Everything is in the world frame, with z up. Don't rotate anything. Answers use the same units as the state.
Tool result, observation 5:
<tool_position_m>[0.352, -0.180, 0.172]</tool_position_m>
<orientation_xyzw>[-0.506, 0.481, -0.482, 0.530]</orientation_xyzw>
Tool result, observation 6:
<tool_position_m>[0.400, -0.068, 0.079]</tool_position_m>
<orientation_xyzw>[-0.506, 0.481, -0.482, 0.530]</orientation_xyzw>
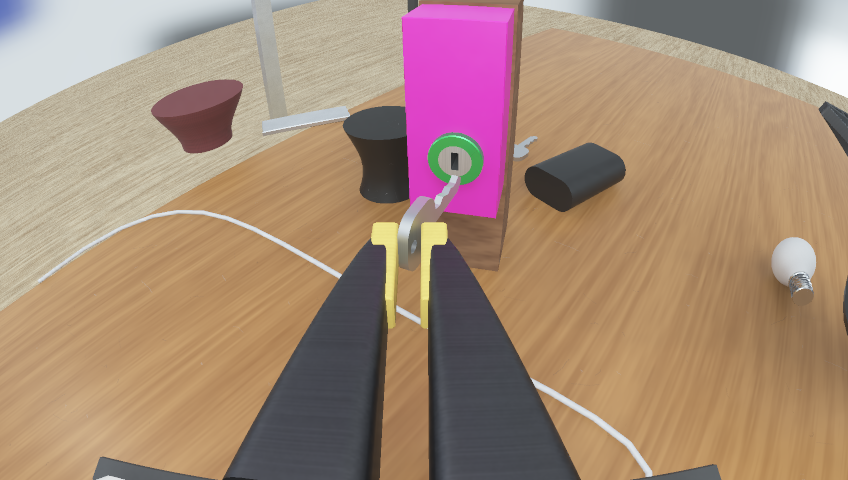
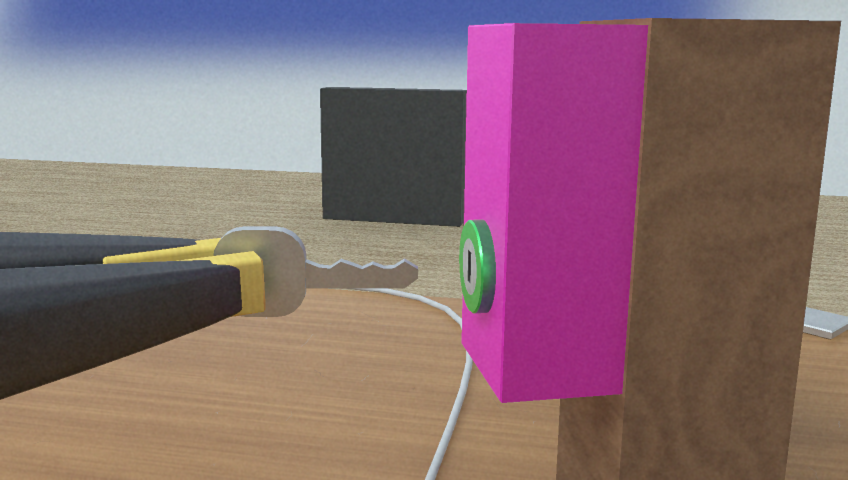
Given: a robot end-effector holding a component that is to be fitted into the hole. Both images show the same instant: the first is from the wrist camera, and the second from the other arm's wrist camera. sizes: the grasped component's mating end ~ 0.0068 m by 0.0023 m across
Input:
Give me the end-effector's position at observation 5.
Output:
[0.352, -0.180, 0.172]
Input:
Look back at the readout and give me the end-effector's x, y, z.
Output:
[0.400, -0.068, 0.079]
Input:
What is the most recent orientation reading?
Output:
[-0.506, 0.481, -0.482, 0.530]
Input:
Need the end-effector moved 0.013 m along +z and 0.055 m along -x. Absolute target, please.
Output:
[0.345, -0.068, 0.092]
